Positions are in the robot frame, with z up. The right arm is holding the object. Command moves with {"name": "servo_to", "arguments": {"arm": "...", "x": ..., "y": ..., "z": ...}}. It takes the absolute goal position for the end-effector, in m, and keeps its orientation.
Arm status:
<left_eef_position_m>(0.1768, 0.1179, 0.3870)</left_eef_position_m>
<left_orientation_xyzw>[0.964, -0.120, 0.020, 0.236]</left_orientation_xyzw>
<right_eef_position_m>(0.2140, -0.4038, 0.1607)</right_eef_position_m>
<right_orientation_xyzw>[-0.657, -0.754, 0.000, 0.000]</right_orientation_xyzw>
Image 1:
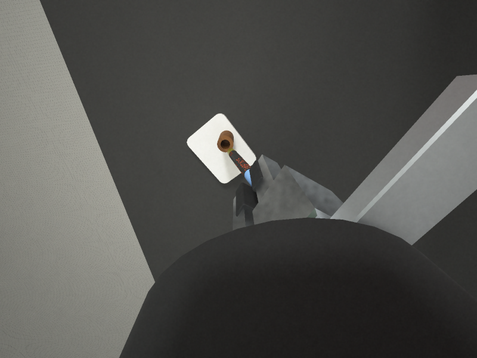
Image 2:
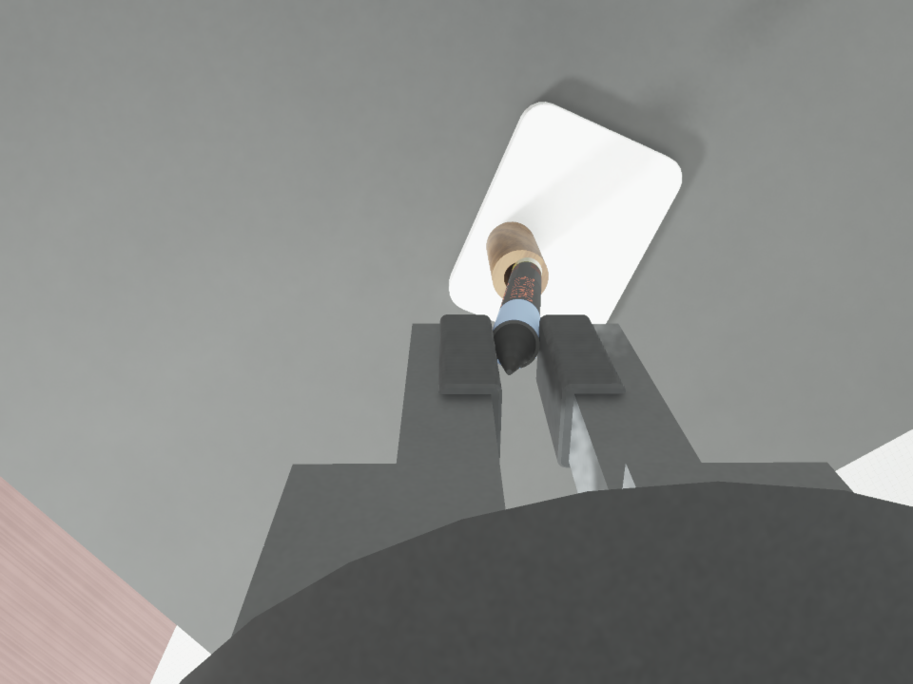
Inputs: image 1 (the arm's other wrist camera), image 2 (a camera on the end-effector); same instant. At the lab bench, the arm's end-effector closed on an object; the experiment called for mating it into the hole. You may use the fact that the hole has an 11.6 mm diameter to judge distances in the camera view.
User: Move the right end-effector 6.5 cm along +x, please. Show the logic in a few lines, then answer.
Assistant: Now at (0.2140, -0.4038, 0.1607)
Move by (0.0650, 0.0000, 0.0000)
x: 0.2140 + 0.0650 = 0.2790
y: -0.4038 + 0.0000 = -0.4038
z: 0.1607 + 0.0000 = 0.1607
=> {"name": "servo_to", "arguments": {"arm": "right", "x": 0.2790, "y": -0.4038, "z": 0.1607}}
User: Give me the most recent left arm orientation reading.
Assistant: [0.964, -0.120, 0.020, 0.236]
